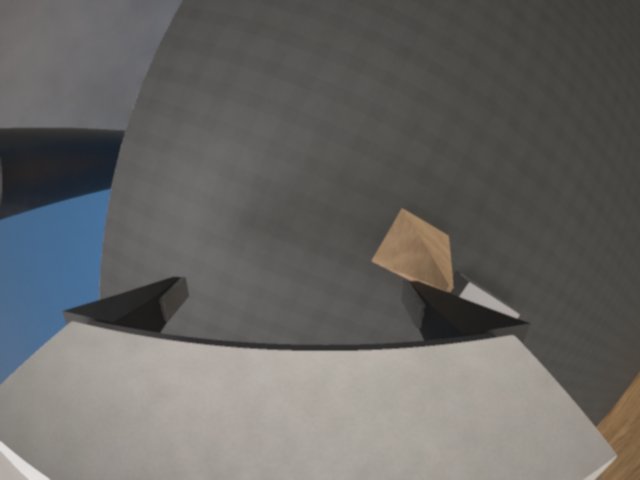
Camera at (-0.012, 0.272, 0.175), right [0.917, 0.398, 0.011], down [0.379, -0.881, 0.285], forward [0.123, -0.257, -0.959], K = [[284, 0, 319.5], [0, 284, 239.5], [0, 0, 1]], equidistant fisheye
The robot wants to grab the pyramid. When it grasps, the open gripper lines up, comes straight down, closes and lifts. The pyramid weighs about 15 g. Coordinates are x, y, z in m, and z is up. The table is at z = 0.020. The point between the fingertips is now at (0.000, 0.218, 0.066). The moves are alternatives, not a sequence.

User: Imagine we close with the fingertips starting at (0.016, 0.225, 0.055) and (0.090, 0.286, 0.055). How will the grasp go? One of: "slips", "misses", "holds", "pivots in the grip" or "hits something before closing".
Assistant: slips

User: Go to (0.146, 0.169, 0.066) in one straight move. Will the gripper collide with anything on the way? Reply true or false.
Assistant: false

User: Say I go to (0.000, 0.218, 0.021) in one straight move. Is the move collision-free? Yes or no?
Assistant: No

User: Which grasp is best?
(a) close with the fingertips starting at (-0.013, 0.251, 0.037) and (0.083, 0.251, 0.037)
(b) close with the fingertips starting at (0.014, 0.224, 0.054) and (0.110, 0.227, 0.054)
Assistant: (a)

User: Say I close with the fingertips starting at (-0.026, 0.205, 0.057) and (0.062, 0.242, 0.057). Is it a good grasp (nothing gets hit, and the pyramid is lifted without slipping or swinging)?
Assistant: No

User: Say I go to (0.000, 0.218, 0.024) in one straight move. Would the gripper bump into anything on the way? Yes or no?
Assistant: Yes
